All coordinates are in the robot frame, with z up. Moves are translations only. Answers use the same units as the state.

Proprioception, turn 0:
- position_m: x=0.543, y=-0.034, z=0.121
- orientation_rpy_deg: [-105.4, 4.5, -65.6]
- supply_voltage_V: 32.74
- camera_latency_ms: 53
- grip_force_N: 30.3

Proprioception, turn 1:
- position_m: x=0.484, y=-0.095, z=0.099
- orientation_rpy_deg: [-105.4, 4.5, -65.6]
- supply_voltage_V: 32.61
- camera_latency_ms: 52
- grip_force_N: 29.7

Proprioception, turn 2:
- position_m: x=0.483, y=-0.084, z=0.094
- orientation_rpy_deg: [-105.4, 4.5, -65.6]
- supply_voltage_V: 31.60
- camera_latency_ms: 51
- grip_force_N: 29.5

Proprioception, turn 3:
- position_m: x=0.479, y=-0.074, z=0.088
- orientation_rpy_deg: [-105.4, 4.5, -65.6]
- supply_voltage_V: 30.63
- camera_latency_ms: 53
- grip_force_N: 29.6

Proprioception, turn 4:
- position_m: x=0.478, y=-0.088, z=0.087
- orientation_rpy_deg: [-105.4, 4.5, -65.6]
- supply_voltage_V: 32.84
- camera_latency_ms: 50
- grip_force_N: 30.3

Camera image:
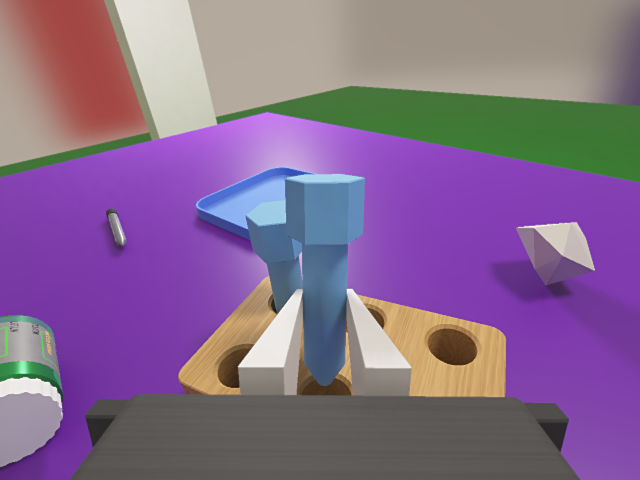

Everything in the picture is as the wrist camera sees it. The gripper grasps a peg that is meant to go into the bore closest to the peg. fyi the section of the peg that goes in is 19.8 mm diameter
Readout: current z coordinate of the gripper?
0.087
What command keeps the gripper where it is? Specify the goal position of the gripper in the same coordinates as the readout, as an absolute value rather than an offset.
x=0.478, y=-0.088, z=0.087
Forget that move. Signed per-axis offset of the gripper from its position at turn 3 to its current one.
x=-0.001, y=-0.014, z=-0.001
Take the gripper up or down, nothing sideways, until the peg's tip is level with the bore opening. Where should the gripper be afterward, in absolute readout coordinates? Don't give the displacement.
x=0.478, y=-0.088, z=0.084
